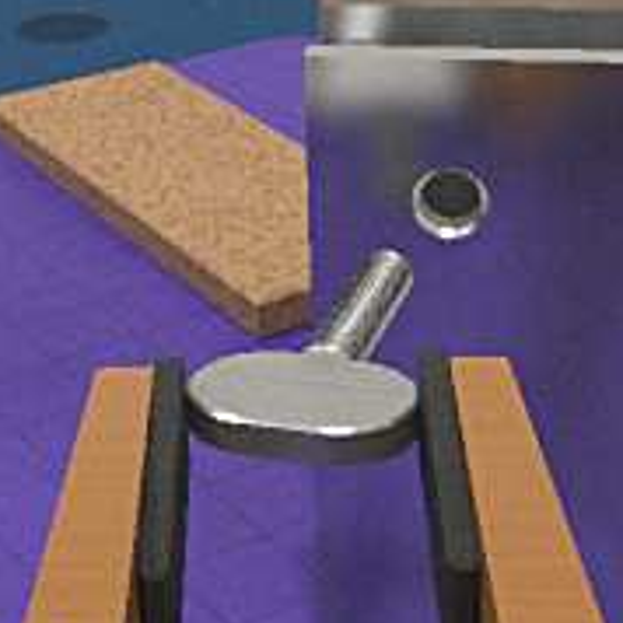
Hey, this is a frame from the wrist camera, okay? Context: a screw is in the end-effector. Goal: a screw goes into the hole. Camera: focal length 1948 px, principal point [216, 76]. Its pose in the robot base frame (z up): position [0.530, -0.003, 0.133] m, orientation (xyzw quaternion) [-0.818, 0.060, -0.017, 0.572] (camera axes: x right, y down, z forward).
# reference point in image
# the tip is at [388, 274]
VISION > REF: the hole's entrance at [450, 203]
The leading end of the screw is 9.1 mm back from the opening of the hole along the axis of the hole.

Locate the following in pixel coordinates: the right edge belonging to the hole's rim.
[481, 208]
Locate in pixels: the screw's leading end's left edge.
[363, 268]
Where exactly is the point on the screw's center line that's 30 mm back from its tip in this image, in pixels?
[297, 413]
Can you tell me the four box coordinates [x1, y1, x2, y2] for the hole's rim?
[418, 173, 481, 231]
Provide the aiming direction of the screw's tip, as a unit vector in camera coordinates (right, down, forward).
[0.32, -0.27, 0.91]
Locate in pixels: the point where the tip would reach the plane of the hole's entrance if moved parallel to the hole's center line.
[396, 233]
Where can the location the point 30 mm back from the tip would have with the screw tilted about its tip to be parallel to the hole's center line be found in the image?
[355, 443]
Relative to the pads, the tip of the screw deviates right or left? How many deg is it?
Right, 17.0 degrees
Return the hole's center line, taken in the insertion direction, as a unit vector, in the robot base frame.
[0.28, 0.96, 0.00]
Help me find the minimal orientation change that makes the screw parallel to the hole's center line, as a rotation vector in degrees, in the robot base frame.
[4, -1, 9]
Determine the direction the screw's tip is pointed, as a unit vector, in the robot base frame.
[0.42, 0.90, -0.07]
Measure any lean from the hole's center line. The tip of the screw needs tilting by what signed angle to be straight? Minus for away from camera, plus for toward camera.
+2.7°
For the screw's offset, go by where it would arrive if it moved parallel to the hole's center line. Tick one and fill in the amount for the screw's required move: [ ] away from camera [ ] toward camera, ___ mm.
Toward camera, 4.1 mm
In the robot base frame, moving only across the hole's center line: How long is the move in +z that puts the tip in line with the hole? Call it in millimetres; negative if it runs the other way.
3.4
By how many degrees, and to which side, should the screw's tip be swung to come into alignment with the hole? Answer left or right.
9.3 degrees, left
